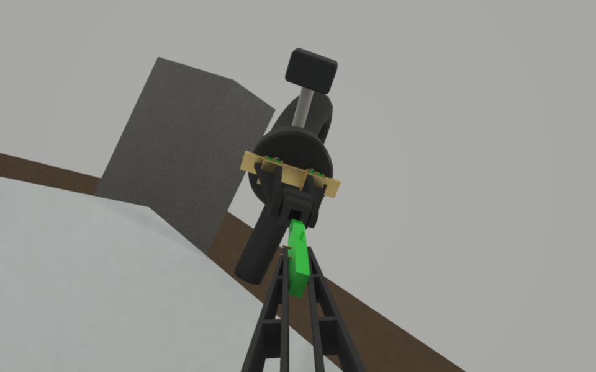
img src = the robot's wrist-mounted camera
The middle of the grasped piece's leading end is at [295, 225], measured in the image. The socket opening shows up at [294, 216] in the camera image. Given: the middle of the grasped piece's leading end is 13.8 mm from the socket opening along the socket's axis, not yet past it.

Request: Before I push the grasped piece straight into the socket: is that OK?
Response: Yes. It's lined up and straight, so push it straight in.
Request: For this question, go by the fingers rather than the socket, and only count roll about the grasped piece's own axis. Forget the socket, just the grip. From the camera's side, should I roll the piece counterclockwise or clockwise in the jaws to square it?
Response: counterclockwise
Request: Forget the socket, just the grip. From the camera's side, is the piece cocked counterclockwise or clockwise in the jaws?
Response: clockwise
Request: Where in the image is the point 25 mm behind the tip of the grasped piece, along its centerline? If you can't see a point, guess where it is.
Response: [296, 244]
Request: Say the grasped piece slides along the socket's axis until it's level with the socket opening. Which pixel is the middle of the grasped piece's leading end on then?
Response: [295, 216]
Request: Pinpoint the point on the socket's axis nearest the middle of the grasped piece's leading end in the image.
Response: [295, 224]
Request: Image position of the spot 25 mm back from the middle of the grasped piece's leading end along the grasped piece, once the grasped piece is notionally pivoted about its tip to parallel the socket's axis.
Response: [297, 244]
